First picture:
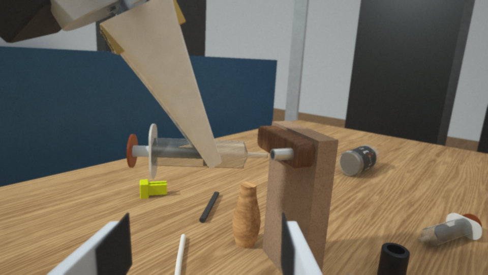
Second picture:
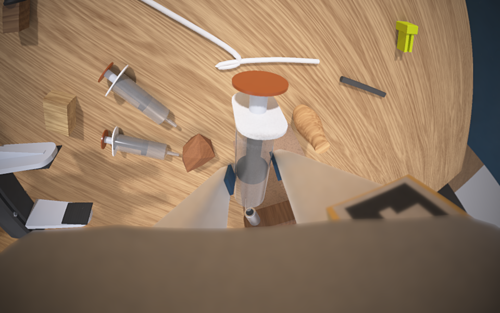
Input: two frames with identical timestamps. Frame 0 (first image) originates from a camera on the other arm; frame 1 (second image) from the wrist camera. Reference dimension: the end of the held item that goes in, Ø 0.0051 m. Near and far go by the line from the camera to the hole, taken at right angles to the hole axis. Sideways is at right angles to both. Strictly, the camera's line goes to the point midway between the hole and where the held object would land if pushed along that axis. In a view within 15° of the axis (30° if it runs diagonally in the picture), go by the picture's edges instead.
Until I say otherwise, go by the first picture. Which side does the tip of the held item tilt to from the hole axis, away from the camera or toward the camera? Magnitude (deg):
toward, 19°
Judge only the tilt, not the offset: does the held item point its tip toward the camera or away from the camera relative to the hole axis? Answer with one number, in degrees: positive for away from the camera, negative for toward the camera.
-19
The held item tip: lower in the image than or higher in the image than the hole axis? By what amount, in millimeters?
0 mm
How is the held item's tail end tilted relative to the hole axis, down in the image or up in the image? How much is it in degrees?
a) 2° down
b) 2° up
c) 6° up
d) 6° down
c
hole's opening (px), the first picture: (272, 154)
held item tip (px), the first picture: (267, 155)
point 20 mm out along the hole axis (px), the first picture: (248, 156)
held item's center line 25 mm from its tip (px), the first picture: (234, 154)
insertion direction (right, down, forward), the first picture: [0.92, -0.04, 0.39]
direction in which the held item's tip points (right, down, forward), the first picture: [1.00, 0.04, 0.07]
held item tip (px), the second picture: (248, 209)
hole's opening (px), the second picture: (249, 212)
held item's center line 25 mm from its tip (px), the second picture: (250, 189)
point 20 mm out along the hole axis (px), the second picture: (241, 198)
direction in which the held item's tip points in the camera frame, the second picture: [-0.06, 0.72, 0.69]
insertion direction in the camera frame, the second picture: [0.28, 0.66, 0.70]
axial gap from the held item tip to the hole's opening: 4 mm
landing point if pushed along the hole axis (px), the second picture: (249, 211)
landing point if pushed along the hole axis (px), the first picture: (272, 155)
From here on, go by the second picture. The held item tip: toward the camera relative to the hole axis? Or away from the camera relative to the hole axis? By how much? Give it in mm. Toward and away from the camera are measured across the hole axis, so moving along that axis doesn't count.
0 mm
